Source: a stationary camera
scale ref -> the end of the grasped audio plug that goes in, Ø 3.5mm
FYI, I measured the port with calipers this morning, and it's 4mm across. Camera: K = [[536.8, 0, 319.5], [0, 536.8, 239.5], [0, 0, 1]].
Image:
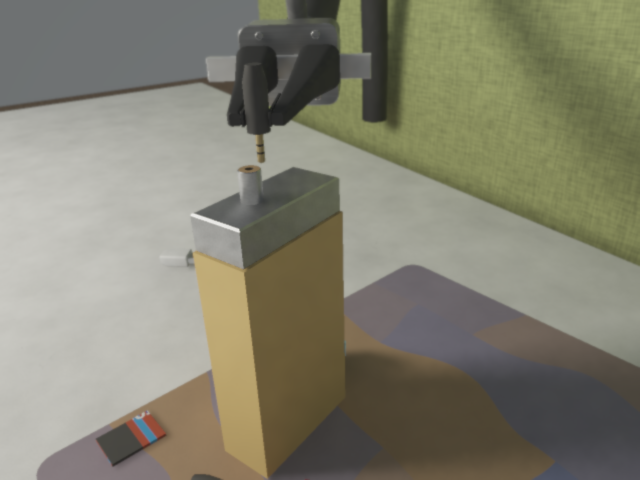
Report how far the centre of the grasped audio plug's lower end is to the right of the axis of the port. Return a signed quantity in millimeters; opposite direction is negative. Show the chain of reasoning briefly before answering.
Bottom at (261, 162), port at (249, 168)
Gap along the axis ≈ 1.5 mm
Pushed straight in, it lands at (261, 165)
Its miss has a component of 13.1 px to the right
Scale that way ≈ 2.28 px/mm
Offset = 13.1 / 2.28 = 5.7 mm
Final answer: 5.7
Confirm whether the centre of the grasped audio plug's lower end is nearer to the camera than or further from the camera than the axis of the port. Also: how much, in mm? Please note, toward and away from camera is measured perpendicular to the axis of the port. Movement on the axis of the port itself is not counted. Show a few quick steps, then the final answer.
Bottom at (261, 162), port at (249, 168)
Gap along the axis ≈ 1.5 mm
Pushed straight in, it lands at (261, 165)
Its miss has a component of 2.4 px further from the camera
Scale that way ≈ 0.77 px/mm
Offset = 2.4 / 0.77 = 3.1 mm
Final answer: 3.1 mm further
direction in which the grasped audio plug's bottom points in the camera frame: [0.03, 0.88, 0.47]
